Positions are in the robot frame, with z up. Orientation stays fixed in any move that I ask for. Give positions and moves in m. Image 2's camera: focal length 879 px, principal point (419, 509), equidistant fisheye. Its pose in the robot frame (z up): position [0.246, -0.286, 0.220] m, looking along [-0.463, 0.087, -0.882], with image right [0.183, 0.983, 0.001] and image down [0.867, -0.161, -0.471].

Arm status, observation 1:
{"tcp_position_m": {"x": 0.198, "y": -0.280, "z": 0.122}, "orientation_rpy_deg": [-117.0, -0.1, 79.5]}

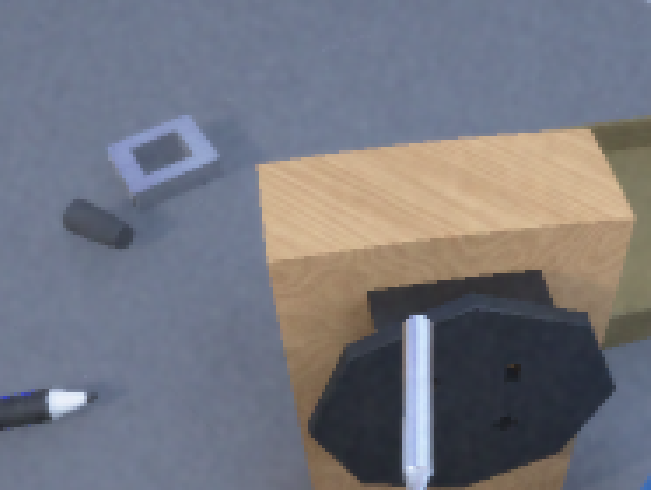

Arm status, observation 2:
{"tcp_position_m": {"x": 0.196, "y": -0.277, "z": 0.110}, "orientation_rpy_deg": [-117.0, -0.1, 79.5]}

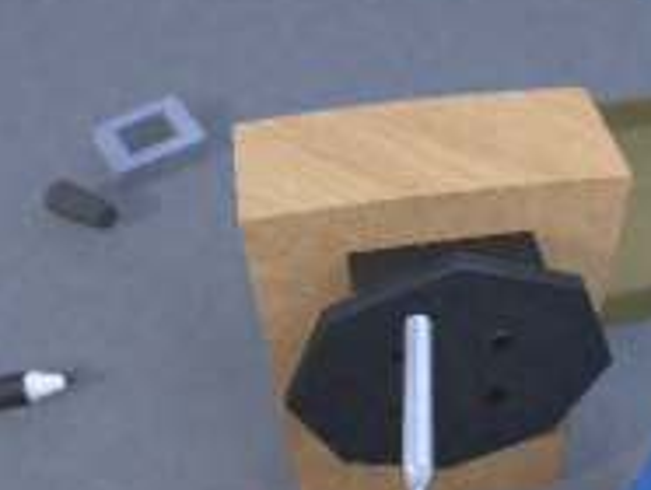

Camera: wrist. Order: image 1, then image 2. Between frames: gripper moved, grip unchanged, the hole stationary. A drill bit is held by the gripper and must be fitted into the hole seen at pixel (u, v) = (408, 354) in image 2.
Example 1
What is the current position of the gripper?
{"x": 0.196, "y": -0.277, "z": 0.110}
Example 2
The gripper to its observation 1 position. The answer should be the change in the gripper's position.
{"x": 0.002, "y": -0.003, "z": 0.012}
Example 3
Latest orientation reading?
[-117.0, -0.1, 79.5]
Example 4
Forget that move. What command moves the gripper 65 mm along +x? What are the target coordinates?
{"x": 0.261, "y": -0.277, "z": 0.110}
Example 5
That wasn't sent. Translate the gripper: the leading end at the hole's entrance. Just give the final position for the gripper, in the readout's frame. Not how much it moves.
{"x": 0.188, "y": -0.277, "z": 0.091}
